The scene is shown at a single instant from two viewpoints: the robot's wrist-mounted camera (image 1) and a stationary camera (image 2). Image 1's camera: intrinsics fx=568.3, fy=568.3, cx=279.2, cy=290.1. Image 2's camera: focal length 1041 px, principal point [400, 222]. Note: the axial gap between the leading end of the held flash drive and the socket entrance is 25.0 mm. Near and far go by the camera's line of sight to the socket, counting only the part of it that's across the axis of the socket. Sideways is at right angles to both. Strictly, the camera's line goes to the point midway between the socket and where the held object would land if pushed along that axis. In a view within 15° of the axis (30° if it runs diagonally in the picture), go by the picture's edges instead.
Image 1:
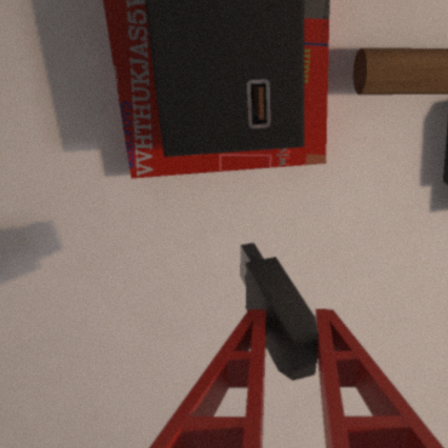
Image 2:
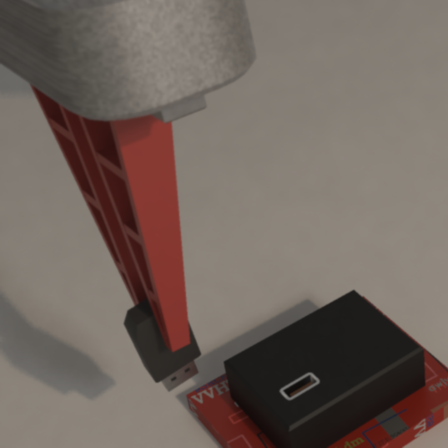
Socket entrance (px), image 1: [258, 104]
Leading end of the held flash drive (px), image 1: [246, 259]
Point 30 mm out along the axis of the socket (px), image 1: [276, 129]
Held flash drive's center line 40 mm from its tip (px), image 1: [297, 347]
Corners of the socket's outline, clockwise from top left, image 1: [250, 83], [266, 82], [267, 124], [252, 125]
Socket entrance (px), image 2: [299, 386]
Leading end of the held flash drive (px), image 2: [180, 378]
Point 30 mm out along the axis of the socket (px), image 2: [291, 327]
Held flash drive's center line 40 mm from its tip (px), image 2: [153, 315]
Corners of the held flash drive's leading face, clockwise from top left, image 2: [162, 383], [192, 363], [199, 372], [168, 392]
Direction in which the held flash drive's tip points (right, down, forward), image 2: [0.05, 0.61, 0.79]
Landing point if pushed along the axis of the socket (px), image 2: [192, 426]
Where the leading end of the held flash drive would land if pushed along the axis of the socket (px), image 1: [237, 226]

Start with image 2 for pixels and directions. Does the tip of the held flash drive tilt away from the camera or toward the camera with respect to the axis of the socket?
Away

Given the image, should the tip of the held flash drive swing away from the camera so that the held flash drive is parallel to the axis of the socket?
No

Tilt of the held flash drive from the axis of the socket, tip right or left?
Right

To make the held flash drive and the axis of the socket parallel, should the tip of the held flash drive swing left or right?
Left

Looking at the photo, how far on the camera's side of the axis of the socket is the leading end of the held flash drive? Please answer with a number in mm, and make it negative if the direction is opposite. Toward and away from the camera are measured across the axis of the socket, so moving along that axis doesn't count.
7.9

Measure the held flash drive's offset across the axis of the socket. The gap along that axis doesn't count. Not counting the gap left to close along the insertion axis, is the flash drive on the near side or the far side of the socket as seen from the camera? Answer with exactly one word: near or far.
near

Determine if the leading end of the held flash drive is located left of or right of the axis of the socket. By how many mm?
Left, 40.4 mm

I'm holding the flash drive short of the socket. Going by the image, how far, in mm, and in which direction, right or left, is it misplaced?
40.4 mm, left

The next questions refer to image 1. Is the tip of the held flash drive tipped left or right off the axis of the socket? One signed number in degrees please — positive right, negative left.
-7

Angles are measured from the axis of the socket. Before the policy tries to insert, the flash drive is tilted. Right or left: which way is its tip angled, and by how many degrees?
Left, 7 degrees
